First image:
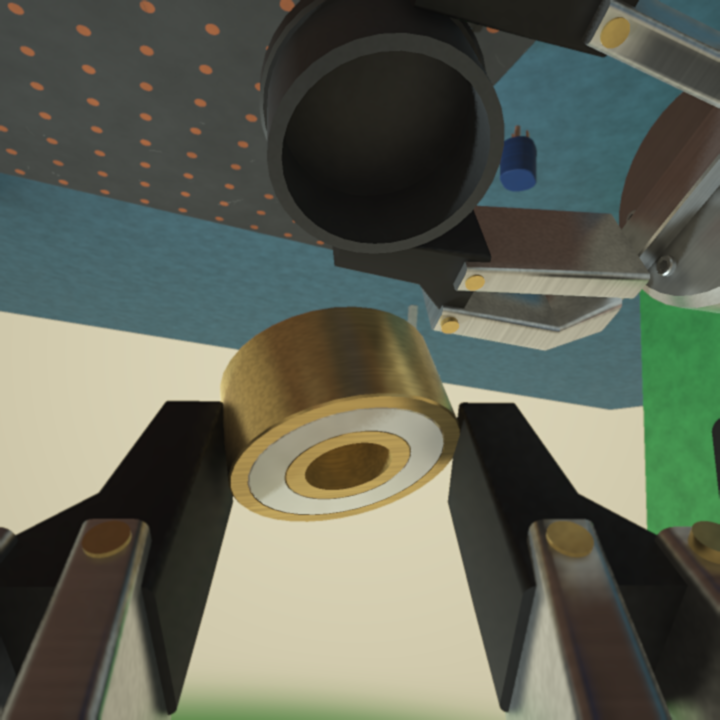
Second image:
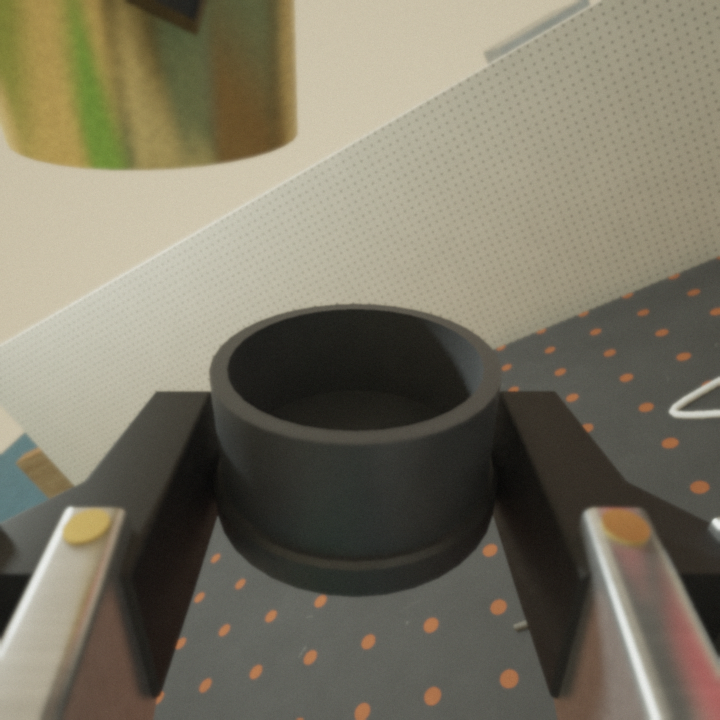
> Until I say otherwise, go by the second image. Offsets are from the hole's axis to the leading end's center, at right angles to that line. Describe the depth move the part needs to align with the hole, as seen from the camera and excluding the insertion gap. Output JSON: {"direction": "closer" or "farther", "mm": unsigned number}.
{"direction": "closer", "mm": 11.1}
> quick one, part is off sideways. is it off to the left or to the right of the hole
to the left
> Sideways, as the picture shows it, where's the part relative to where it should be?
Too far left
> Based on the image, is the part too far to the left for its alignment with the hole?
Yes
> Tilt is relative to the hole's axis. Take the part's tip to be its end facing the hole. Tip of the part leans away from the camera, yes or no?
Yes
